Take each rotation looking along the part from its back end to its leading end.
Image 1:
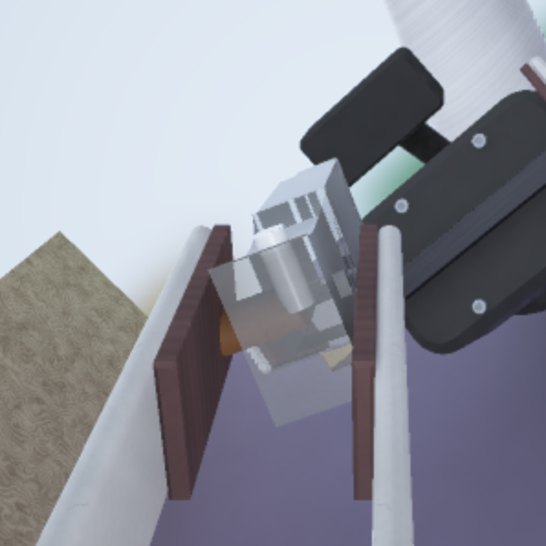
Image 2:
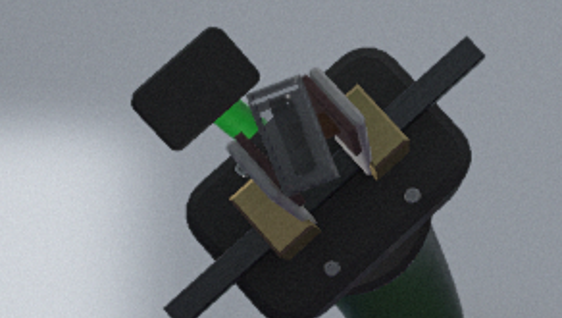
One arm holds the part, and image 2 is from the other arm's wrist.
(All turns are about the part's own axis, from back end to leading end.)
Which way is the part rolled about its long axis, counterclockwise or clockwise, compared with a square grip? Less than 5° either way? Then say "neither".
counterclockwise

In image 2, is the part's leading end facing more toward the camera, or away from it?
toward

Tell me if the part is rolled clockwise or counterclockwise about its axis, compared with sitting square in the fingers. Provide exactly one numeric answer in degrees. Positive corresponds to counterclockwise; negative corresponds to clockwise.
21
